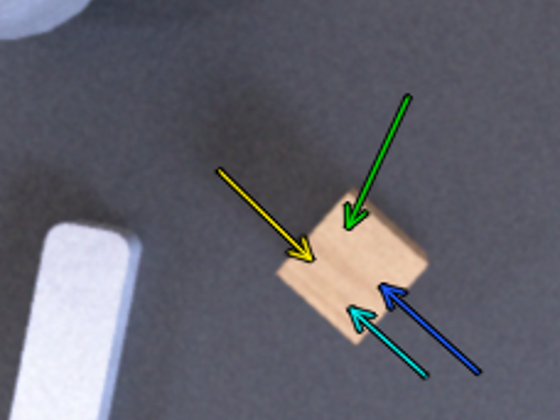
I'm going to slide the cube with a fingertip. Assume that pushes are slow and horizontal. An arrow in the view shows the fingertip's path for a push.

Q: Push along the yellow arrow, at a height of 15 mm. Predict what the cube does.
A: It slides, and turns counterclockwise by about 25° (seen from above).
